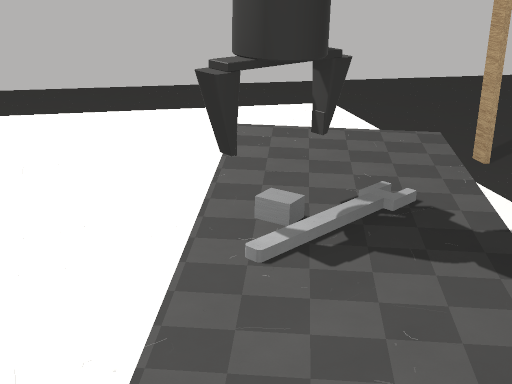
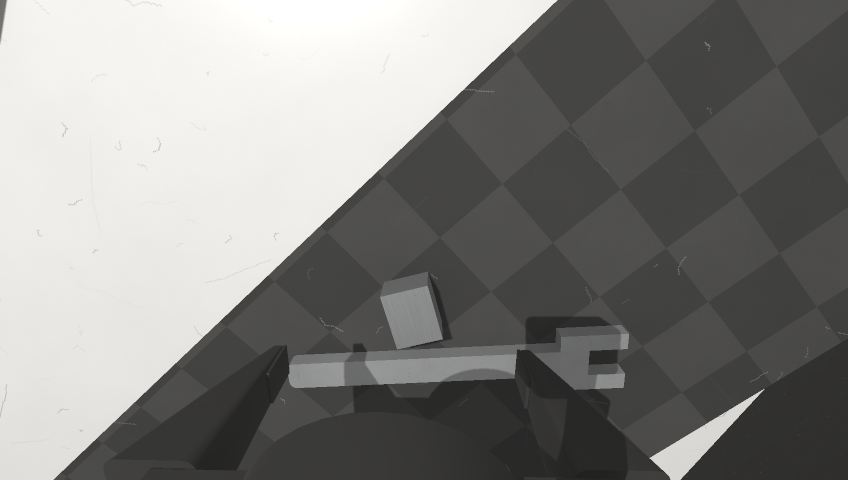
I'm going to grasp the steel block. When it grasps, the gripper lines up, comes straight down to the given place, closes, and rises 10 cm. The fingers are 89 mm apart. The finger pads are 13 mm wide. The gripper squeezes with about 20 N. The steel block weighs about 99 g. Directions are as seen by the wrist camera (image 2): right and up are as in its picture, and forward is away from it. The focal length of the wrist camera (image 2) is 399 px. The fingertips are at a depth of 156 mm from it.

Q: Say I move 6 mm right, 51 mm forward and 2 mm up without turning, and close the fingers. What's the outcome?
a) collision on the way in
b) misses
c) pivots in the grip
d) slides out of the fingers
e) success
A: e
